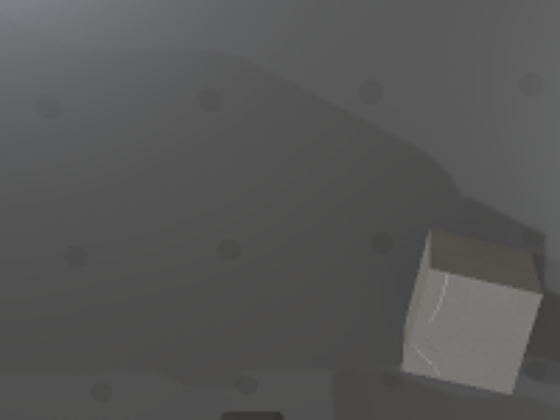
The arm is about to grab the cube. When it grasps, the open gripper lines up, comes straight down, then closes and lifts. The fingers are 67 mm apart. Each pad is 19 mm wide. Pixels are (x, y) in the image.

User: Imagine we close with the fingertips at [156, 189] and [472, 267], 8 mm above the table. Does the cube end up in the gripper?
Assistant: No.
